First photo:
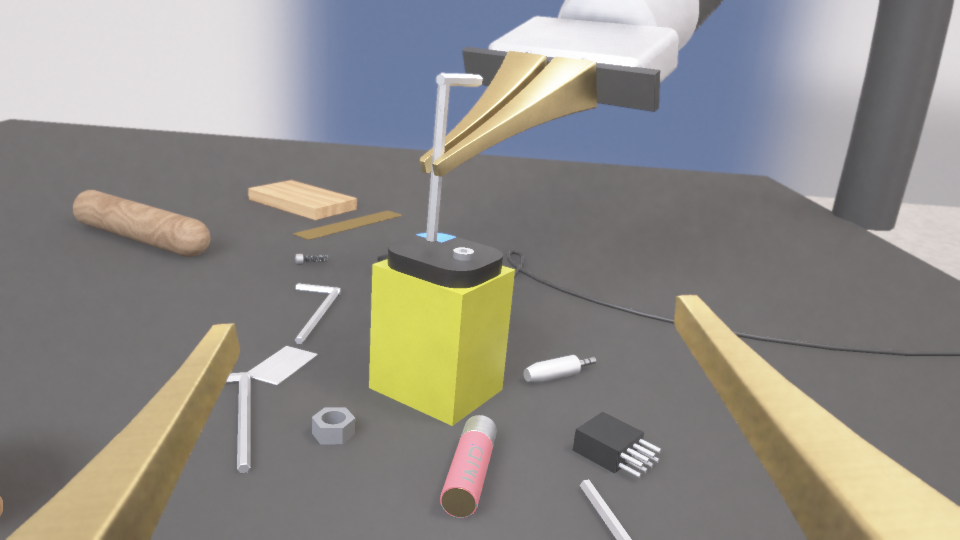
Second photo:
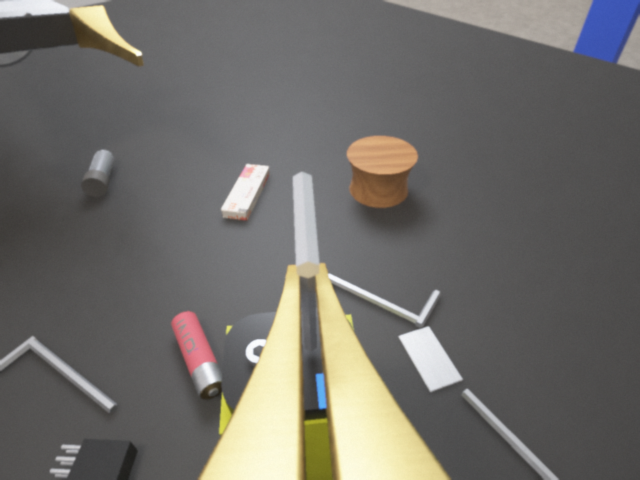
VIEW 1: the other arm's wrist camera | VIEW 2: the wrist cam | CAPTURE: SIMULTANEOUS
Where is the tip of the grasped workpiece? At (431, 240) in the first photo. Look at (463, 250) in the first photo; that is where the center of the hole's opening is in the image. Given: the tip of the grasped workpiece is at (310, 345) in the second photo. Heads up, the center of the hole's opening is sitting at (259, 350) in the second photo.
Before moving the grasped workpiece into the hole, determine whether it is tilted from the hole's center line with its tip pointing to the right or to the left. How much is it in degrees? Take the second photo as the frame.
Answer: left, 0.1°
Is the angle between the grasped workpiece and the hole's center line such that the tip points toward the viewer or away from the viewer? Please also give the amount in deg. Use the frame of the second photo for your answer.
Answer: away, 2.3°
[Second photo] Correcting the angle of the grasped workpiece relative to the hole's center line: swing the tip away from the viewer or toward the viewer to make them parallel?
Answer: toward
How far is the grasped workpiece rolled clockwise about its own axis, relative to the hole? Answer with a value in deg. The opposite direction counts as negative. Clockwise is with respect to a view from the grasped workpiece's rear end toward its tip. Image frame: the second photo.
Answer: 1.8
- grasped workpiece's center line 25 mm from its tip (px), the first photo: (435, 187)
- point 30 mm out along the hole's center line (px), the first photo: (468, 185)
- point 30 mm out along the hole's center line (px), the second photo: (247, 298)
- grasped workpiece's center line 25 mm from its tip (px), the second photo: (308, 304)
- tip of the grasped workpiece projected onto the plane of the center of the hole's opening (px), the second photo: (310, 345)
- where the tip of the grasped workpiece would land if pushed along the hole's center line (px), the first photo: (431, 241)
